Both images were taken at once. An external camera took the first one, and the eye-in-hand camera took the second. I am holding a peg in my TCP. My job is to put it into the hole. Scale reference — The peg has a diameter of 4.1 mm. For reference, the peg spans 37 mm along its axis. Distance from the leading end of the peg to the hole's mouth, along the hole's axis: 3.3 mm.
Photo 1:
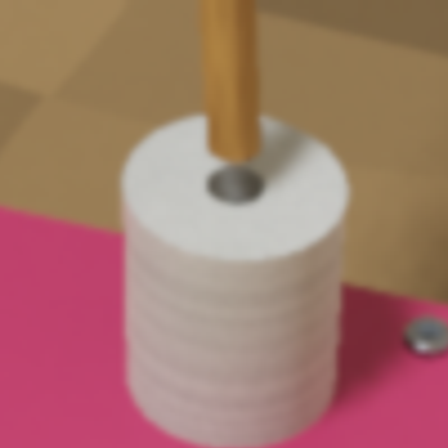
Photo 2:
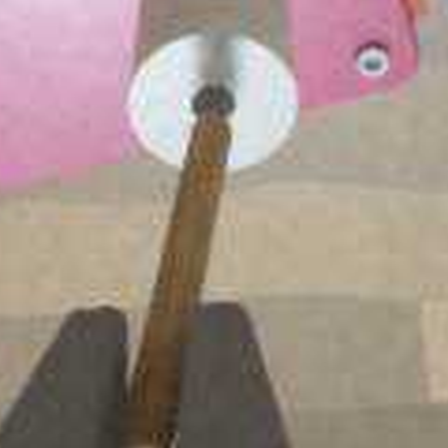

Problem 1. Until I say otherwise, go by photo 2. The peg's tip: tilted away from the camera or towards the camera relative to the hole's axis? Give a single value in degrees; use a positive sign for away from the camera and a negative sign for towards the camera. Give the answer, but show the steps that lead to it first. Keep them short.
If it were straight, the peg would be seen about 41° from end-on
It's seen about 37° from end-on
Its tail end leans 41 - 37 = 4° towards the camera, so its tip points away from the camera
Answer: 4

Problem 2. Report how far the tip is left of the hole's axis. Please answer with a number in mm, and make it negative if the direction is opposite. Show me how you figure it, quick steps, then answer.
Tip at [212, 130], hole at [213, 104]
Gap along the axis ≈ 3.3 mm
Pushed straight in, it lands at [213, 106]
Its miss has a component of 0.1 px right
Scale that way ≈ 10.11 px/mm
Offset = 0.1 / 10.11 = 0.0 mm
Answer: 0.0

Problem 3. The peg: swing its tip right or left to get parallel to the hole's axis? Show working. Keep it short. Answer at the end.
Tip at [212, 130]
30 mm back along its center line: [158, 383]
If it were straight, that would be at [206, 409]
The difference has a component of 48.8 px left
At about 13.18 px/mm, that's 48.8 / 13.18 = 3.7 mm
Its tail end leans asin(3.7 / 30) = 7° that way, so its tip points right
Answer: left

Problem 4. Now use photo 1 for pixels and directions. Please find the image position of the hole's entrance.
[235, 185]

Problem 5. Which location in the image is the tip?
[234, 150]

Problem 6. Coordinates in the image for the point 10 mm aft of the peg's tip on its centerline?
[228, 22]

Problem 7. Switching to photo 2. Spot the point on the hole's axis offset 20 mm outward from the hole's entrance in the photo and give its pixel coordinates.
[209, 266]

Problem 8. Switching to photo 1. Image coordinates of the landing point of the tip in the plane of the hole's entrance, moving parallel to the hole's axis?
[233, 187]

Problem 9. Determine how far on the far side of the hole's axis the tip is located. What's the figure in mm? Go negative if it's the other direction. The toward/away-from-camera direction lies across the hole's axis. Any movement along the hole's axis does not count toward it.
-0.2
